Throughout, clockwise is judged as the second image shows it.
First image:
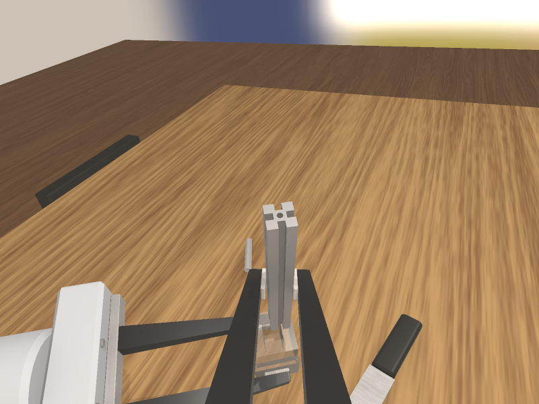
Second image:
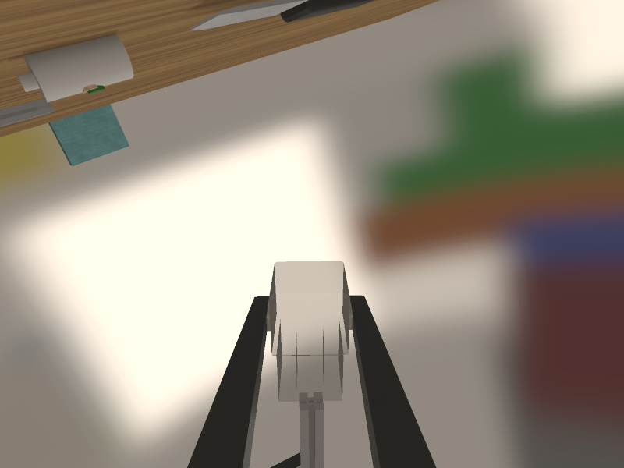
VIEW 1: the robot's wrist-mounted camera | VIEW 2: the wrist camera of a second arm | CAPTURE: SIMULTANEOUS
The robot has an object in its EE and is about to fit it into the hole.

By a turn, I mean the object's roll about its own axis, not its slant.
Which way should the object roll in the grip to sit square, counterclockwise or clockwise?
Counterclockwise

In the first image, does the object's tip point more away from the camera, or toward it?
Away

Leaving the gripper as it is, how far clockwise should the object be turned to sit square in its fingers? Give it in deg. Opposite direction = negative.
-10
